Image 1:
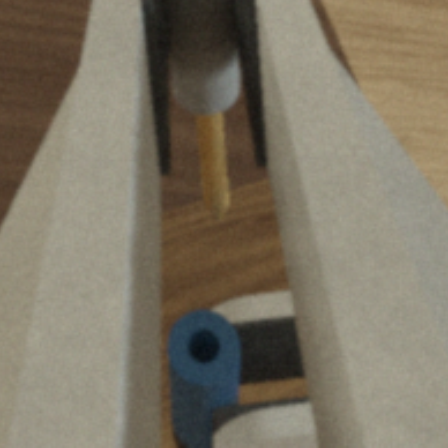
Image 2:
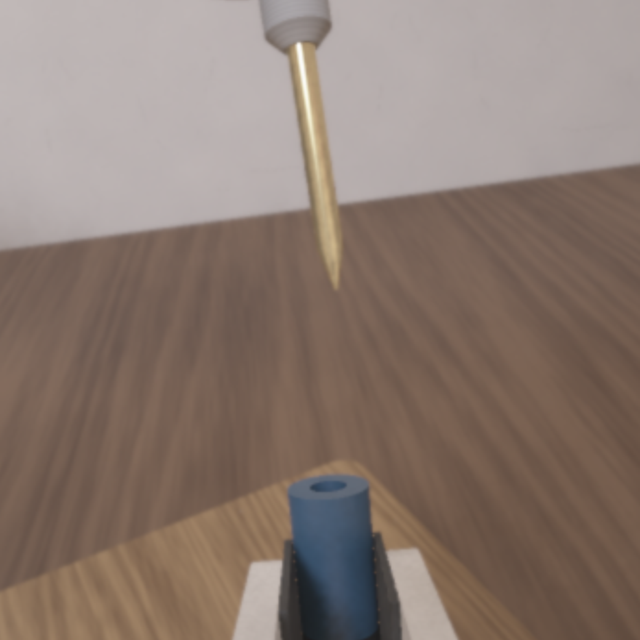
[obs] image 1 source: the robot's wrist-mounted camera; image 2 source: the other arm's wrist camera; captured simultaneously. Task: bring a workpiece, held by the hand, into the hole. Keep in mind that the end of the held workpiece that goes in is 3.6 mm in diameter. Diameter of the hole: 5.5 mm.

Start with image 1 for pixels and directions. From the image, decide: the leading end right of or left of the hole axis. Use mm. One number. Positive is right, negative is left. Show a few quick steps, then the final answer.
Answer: Leading end at (218, 221), hole at (203, 346)
Gap along the axis ≈ 28.1 mm
Pushed straight in, it lands at (217, 323)
Its miss has a component of 14.3 px right
Scale that way ≈ 5.97 px/mm
Offset = 14.3 / 5.97 = 2.4 mm
=> 2.4

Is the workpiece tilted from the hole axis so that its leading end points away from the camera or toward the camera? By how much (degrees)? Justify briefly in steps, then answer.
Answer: If it were straight, the workpiece would be seen about 34° from end-on
It's seen about 30° from end-on
Its rear end leans 34 - 30 = 4° toward the camera, so its leading end points away from the camera
=> away, 4°

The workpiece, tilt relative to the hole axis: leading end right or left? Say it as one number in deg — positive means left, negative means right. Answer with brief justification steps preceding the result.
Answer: Leading end at (218, 221)
30 mm back along its center line: (207, 97)
If it were straight, that would be at (218, 83)
The difference has a component of 11.9 px left
At about 7.51 px/mm, that's 11.9 / 7.51 = 1.6 mm
Its rear end leans asin(1.6 / 30) = 3° that way, so its leading end points right
=> -3

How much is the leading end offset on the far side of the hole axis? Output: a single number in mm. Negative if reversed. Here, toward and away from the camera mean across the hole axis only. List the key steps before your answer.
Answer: Image 1: leading end at (218, 221), hole at (203, 346)
Image 2: leading end at (336, 289), hole at (328, 486)
Let g be the gap along the axis, d the offset away from image 1's camera, and s the offset to the right in image 1
s ≈ 2.4 mm
In image 1 it looks 16.3 mm out along the axis: 0.46 g + 0.89 d - 0.01 s = 16.3
In image 2 it looks 26.0 mm out along the axis: 0.96 g - 0.04 d - 0.29 s = 26.0
Solving: g = 28.0 mm, d = 3.9 mm
=> 3.9
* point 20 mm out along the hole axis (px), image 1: (202, 275)
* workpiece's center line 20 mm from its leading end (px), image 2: (313, 133)
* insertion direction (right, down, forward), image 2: [0.09, 0.97, 0.22]
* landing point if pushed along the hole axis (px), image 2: (352, 490)
